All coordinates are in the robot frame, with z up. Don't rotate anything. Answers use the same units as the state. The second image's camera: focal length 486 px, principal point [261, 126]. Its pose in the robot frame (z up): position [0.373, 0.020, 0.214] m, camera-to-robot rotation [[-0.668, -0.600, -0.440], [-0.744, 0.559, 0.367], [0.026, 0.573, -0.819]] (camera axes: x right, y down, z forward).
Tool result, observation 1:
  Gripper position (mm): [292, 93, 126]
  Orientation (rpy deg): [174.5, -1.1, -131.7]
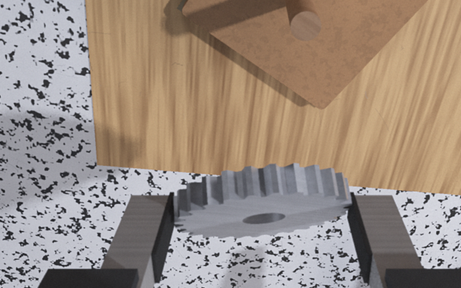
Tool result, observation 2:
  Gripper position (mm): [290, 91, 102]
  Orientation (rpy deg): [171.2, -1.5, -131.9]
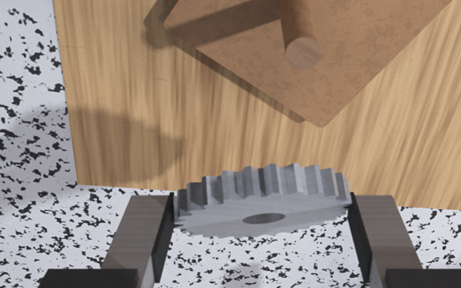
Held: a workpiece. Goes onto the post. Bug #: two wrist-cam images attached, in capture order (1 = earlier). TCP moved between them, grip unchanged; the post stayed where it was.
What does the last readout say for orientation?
[171.2, -1.5, -131.9]

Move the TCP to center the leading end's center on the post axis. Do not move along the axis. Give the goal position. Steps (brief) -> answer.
Now at [290, 91, 102]
Move by [22, -37, 0]
x: 290 + 22 = 312
y: 91 - 37 = 54
z: 102 + 0 = 102
So: [312, 54, 102]

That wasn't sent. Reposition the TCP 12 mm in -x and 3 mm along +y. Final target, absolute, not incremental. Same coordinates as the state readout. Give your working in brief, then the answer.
Now at [290, 91, 102]
Move by [-12, 3, 0]
x: 290 - 12 = 278
y: 91 + 3 = 94
z: 102 + 0 = 102
So: [278, 94, 102]
